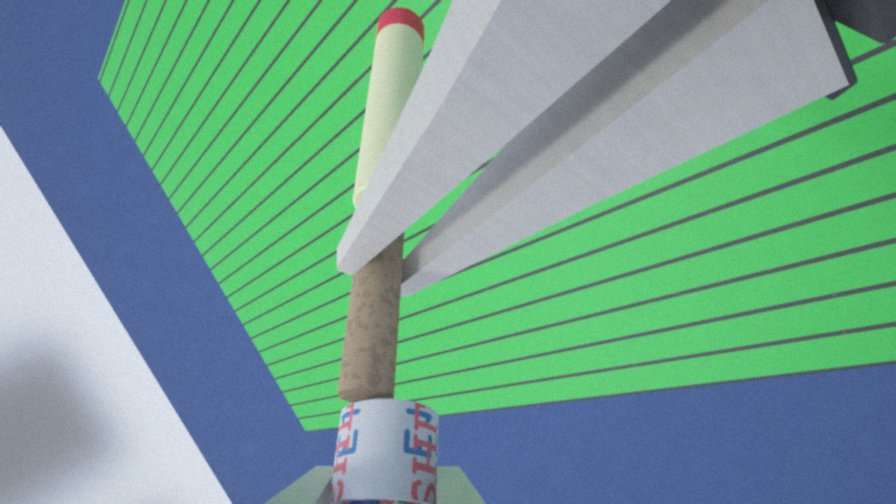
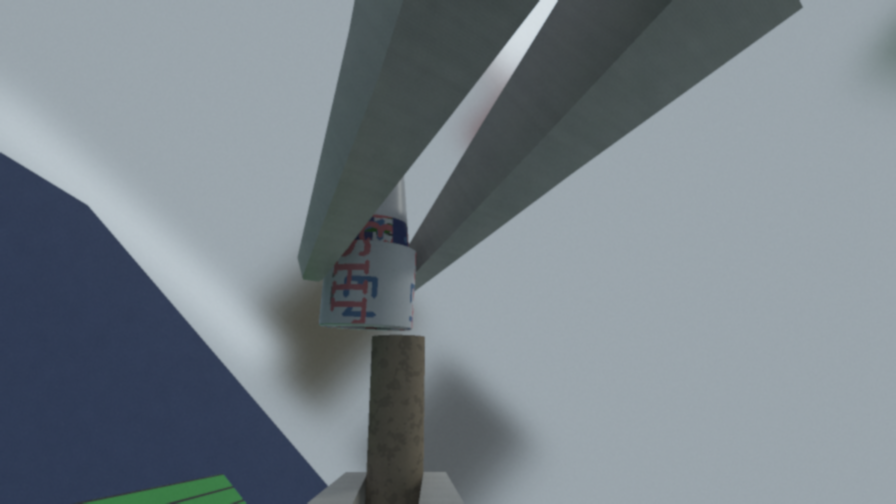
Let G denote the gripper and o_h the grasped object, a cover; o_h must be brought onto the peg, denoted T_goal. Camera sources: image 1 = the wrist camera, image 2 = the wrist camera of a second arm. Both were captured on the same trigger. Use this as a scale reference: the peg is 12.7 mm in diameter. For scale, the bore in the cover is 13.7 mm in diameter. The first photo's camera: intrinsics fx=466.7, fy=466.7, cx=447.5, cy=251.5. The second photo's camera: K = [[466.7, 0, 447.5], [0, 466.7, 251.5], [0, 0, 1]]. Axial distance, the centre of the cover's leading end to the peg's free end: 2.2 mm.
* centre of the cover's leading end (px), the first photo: (390, 414)
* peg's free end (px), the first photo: (365, 396)
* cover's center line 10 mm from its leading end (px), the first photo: (386, 459)
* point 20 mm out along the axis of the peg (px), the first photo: (356, 496)
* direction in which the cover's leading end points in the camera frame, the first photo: [0.00, -0.81, 0.59]
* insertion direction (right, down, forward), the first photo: [0.00, -0.83, 0.55]
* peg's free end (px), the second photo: (398, 336)
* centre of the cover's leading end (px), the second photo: (366, 327)
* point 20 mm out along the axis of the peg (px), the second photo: (400, 255)
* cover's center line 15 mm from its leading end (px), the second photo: (370, 267)
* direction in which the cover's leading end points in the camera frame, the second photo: [-0.04, 0.97, -0.22]
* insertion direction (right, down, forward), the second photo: [0.00, 0.97, -0.25]
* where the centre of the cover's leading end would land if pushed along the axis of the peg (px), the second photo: (365, 337)
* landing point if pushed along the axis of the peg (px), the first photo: (390, 404)
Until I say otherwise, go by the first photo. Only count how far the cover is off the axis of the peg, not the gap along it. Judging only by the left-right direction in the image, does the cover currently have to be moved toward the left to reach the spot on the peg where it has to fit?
Yes
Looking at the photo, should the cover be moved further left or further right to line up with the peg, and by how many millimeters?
Further left, 6 mm
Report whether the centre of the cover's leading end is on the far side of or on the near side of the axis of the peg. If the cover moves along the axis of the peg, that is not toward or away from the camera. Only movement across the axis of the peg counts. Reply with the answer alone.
far side
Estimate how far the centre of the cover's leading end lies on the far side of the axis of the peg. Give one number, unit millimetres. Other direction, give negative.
+6
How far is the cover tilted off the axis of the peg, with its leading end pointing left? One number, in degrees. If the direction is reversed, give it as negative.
-1
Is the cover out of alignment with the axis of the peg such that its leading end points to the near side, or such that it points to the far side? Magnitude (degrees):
3 deg to the far side
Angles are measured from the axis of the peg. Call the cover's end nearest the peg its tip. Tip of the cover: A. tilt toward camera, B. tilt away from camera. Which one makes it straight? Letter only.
A
